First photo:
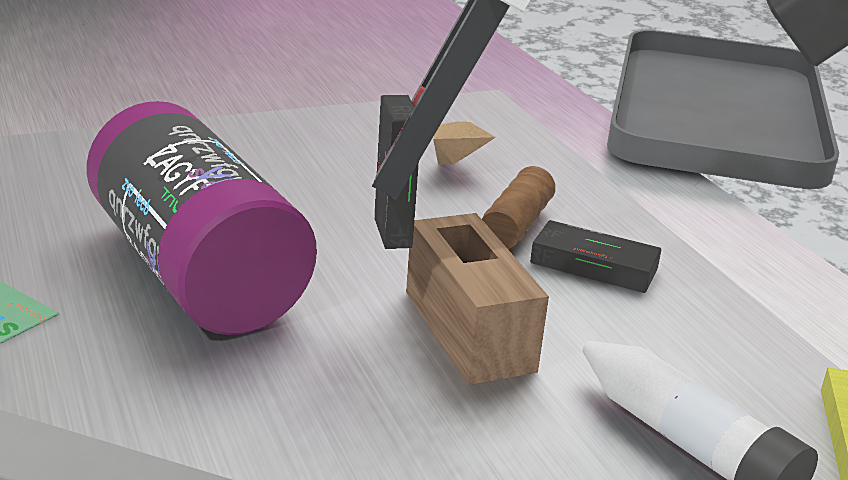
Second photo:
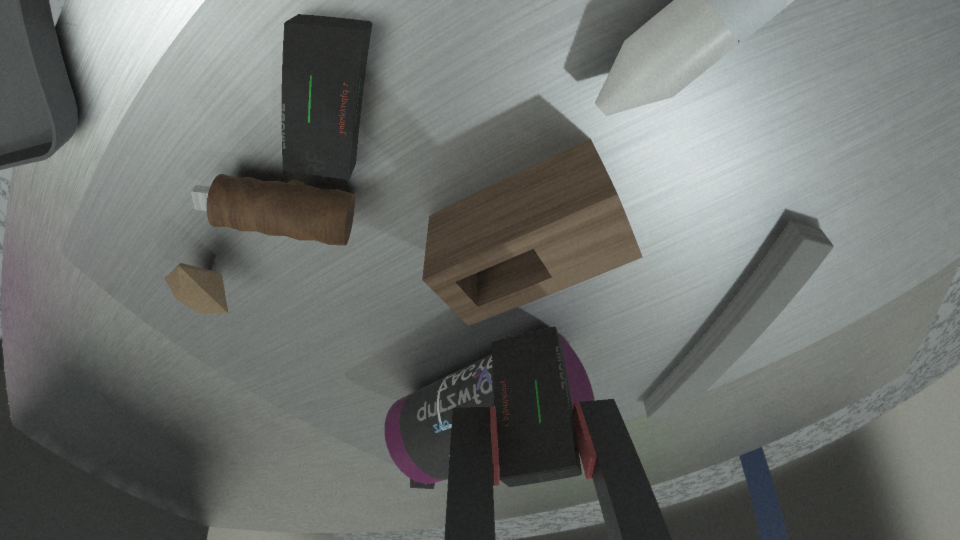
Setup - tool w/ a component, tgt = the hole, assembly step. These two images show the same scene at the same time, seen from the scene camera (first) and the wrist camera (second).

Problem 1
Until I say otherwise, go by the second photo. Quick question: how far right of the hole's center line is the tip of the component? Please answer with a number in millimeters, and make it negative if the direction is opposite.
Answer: 6.2
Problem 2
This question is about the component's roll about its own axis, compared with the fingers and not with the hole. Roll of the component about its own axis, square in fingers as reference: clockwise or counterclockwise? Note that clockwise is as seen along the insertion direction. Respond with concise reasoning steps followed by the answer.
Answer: Across its leading end, its midline runs from (497,347) to (557,333)
Square in the fingers, that would run from (495,342) to (557,339)
So it's rolled about 20° counterclockwise
Answer: Counterclockwise
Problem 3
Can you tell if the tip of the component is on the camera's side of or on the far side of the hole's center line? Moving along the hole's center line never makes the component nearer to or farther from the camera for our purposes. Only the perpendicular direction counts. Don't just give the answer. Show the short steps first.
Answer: The second photo: leading end at (526,340), hole at (503,279)
The first photo: leading end at (392,233), hole at (466,243)
Let g be the gap along the axis, d the offset away from the second photo's camera, and s the offset to the right in the second photo
s ≈ 6.2 mm
In the second photo it looks 25.0 mm out along the axis: 0.72 g + 0.69 d - 0.02 s = 25.0
In the first photo it looks -30.7 mm across the axis (right is positive): -1.0 d + 0.05 s = -30.7
Solving: g = 5.2 mm, d = 31.0 mm
Answer: Far side
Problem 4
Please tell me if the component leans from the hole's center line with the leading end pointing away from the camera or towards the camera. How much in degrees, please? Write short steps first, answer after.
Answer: If it were straight, the component would be seen about 55° from end-on
It's seen about 55° from end-on
Its tail end leans 55 - 55 = 0°
Answer: 0 degrees
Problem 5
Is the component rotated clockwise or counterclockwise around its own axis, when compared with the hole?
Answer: Clockwise
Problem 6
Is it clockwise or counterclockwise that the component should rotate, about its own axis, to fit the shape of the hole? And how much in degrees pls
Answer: 9 degrees counterclockwise
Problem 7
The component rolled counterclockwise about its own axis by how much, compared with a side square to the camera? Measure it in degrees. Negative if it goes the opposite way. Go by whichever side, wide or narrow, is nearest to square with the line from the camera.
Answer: 12
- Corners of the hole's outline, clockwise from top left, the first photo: (436,228), (469,224), (498,258), (463,263)
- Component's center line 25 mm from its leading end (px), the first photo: (396,179)
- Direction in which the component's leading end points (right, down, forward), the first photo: [-0.06, 0.87, 0.48]
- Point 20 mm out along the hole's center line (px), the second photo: (507,325)
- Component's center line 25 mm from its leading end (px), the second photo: (532,396)
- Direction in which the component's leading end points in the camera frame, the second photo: [-0.02, -0.71, 0.71]
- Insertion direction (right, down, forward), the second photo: [-0.02, -0.71, 0.71]
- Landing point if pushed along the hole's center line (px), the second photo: (525,330)
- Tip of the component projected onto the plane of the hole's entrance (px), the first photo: (392,244)
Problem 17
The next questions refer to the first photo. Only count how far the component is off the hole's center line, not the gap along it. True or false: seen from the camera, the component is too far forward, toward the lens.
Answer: True
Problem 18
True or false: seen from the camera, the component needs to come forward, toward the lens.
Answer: False
